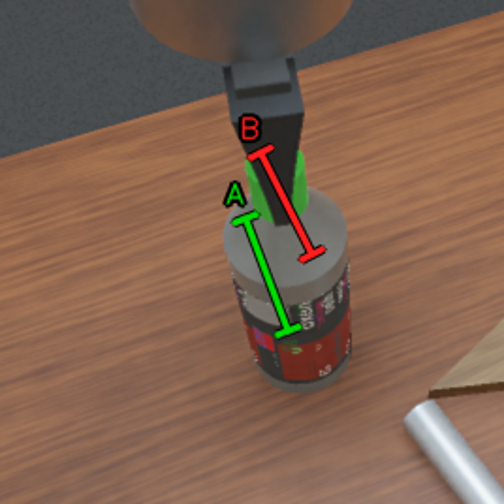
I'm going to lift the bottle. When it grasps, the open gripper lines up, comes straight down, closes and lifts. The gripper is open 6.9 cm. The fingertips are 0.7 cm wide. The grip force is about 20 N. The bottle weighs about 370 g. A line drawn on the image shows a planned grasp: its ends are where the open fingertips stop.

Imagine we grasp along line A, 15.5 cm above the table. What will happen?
A finger hits the bottle on the way in.
